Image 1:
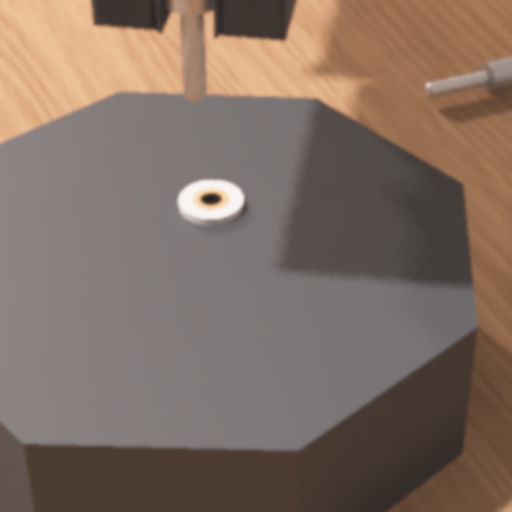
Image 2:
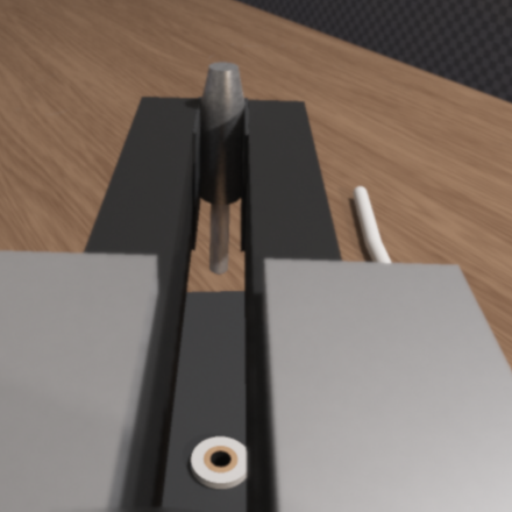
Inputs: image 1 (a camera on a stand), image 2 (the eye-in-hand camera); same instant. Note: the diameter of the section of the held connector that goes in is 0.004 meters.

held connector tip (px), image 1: [195, 97]
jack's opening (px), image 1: [211, 199]
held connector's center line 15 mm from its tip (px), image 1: [192, 19]
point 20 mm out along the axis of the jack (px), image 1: [208, 113]
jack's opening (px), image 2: [220, 459]
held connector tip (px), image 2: [218, 270]
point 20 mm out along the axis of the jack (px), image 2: [222, 385]
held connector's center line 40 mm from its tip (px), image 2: [223, 91]
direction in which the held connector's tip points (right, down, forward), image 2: [-0.02, 0.90, 0.43]
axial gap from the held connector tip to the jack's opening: 0.0351 m
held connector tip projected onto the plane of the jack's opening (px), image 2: [215, 397]
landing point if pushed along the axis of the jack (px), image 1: [202, 257]
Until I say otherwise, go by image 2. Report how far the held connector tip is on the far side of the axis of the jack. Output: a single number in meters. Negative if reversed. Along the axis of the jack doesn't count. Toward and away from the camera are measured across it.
0.0182
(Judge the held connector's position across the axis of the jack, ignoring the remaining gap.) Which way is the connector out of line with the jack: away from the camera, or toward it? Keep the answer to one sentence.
It is out of line away from the camera.
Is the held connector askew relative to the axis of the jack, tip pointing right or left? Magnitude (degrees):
0.0 deg
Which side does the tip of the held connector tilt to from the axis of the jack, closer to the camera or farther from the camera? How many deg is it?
0.0 deg
